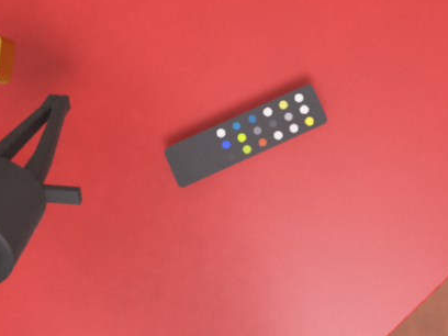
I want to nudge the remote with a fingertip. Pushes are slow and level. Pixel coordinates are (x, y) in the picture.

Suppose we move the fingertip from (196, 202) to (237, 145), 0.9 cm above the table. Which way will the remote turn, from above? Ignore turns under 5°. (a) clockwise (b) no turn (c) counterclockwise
a
